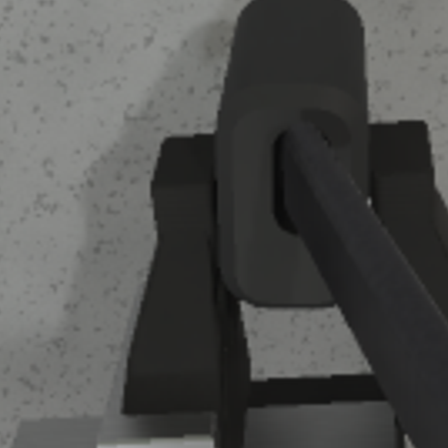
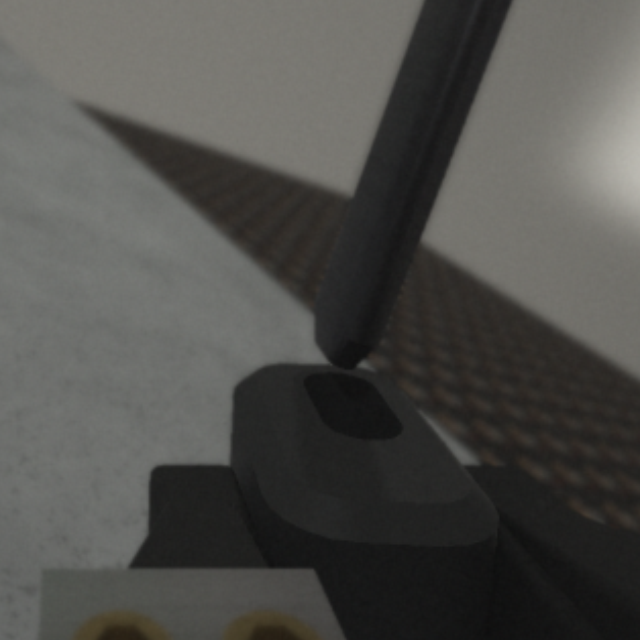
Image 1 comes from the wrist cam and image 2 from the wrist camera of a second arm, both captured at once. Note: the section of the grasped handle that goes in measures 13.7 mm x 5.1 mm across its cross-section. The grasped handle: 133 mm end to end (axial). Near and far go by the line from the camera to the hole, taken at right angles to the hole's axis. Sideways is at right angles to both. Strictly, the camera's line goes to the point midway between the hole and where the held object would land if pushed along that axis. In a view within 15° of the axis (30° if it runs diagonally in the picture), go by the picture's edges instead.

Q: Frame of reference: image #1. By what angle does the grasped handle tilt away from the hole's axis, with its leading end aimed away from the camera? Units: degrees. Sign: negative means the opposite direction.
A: 2

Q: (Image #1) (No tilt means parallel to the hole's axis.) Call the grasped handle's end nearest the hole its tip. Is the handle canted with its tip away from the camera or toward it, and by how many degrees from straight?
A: Tip away from the camera, 2°

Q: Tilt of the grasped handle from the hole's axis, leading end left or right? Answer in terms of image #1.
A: Left

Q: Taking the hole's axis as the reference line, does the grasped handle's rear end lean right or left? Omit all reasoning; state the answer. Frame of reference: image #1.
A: Right

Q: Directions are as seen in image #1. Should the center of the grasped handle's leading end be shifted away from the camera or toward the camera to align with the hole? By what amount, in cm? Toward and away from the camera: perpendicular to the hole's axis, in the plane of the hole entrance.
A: Away, 0.52 cm

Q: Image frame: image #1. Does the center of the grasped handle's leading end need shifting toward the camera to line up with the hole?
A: No
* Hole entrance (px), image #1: (302, 182)
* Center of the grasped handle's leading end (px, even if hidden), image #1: (295, 158)
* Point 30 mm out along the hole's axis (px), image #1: (295, 301)
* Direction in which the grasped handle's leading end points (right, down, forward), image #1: [-0.24, -0.39, 0.89]
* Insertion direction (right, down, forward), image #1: [0.03, -0.42, 0.91]
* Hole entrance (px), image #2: (350, 403)
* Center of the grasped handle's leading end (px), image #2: (333, 355)
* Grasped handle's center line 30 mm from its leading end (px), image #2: (427, 103)
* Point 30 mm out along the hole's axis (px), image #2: (371, 130)
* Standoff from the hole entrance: 0.34 cm
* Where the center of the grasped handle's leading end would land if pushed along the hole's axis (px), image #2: (331, 382)
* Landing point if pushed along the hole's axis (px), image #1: (296, 146)

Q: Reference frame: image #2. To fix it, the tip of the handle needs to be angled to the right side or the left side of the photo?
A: It needs to be angled to the right side.

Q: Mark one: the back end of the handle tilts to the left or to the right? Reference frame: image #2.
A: right

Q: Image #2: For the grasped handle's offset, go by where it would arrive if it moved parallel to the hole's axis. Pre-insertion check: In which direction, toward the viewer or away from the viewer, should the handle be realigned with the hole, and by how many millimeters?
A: Toward the viewer, 4.8 mm

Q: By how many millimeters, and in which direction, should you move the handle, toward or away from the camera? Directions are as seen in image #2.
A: 4.8 mm toward the camera
